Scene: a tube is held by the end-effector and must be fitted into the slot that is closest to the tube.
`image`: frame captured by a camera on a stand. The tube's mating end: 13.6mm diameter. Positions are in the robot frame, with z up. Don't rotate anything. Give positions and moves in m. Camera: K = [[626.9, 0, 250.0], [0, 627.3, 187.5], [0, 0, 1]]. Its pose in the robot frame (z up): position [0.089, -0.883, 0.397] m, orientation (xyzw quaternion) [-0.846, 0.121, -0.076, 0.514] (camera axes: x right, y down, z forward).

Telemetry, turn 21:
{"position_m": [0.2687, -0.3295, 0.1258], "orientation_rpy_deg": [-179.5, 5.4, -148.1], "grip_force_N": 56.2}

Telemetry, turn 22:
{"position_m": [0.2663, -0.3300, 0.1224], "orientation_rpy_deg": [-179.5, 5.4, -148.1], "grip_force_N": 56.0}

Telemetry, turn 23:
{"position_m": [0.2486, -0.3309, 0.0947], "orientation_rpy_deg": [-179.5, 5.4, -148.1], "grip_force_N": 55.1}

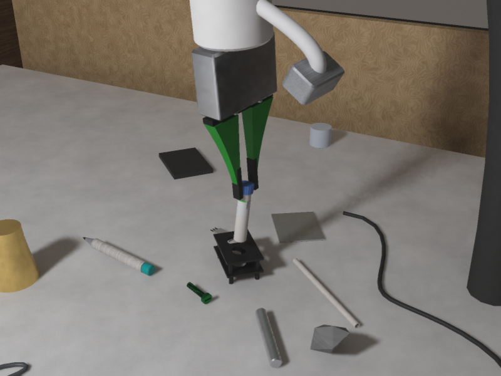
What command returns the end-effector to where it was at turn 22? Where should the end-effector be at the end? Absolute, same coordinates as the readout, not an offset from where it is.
[0.2663, -0.3300, 0.1224]
